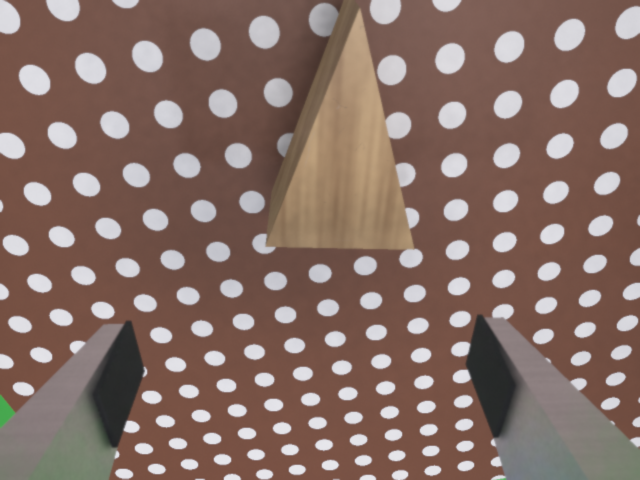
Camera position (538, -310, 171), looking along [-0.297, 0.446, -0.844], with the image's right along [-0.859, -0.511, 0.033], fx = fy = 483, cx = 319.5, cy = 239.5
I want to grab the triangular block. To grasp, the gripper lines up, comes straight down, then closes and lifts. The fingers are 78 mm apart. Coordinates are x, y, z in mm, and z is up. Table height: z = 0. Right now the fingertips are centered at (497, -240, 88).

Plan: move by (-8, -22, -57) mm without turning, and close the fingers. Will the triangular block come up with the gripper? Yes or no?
Yes

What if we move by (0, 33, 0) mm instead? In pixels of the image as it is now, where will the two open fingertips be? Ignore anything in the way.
(95, 426) and (389, 419)

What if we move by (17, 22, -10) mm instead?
(57, 350) and (356, 344)

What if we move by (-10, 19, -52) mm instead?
(189, 283) and (412, 279)

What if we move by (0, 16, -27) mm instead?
(146, 313) and (408, 309)

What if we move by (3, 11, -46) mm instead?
(157, 260) and (398, 257)

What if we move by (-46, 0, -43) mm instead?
(308, 302) and (537, 298)

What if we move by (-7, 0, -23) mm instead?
(185, 294) and (464, 290)

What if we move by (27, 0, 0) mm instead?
(16, 301) and (376, 295)
